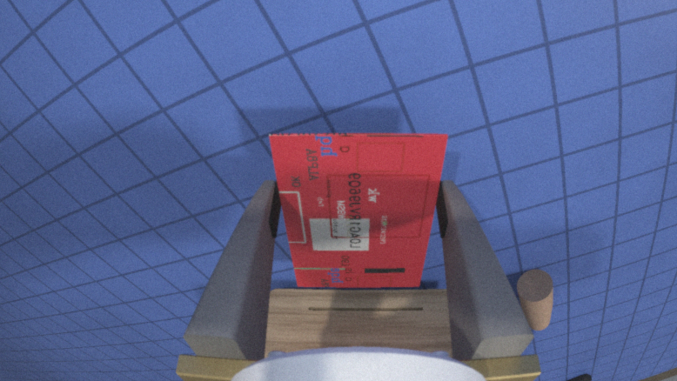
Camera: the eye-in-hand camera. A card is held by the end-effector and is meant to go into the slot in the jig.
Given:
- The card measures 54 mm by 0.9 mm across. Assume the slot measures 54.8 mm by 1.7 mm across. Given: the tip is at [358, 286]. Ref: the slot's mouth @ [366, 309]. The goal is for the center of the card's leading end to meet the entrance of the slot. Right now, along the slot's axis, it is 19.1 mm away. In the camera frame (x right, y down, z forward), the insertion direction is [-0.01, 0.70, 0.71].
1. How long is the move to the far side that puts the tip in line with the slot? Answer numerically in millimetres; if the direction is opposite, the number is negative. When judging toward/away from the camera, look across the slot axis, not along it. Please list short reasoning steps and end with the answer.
Tip at [358, 286], slot at [366, 309]
Gap along the axis ≈ 19.1 mm
Pushed straight in, it lands at [358, 307]
Its miss has a component of 1.8 px to the far side
Scale that way ≈ 1.82 px/mm
Offset = 1.8 / 1.82 = 1.0 mm
Final answer: -1.0
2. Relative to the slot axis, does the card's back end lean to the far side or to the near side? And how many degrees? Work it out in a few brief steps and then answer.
If it were straight, the card would be seen about 31° from end-on
It's seen about 31° from end-on
Its back end leans 31 - 31 = 0°
Final answer: 0 deg
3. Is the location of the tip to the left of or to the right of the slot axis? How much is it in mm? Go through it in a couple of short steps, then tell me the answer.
Tip at [358, 286], slot at [366, 309]
Gap along the axis ≈ 19.1 mm
Pushed straight in, it lands at [358, 307]
Its miss has a component of 7.9 px left
Scale that way ≈ 2.1 px/mm
Offset = 7.9 / 2.1 = 3.8 mm
Final answer: 3.8 mm left
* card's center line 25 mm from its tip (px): [358, 254]
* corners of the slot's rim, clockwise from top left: [310, 307], [421, 307], [421, 310], [309, 310]
